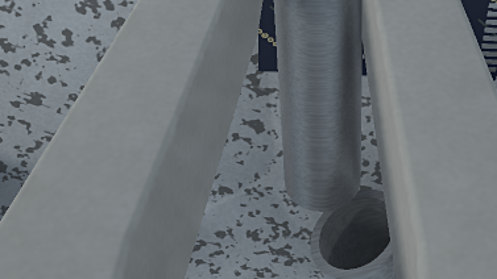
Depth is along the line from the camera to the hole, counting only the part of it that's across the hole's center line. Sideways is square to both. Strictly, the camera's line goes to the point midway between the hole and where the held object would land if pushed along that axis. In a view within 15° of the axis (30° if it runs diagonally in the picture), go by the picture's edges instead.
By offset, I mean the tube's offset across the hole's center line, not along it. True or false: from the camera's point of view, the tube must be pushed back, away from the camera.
False
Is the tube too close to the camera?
No.
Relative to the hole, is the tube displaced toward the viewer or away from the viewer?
Away from the viewer
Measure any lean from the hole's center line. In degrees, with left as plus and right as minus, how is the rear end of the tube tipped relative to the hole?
-19.8°
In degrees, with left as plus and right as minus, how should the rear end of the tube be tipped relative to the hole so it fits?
+19.8°
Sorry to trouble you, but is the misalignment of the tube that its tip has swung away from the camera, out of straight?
Yes
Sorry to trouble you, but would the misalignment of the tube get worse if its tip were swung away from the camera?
Yes
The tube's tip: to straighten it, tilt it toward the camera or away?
Toward, by 11.3°.
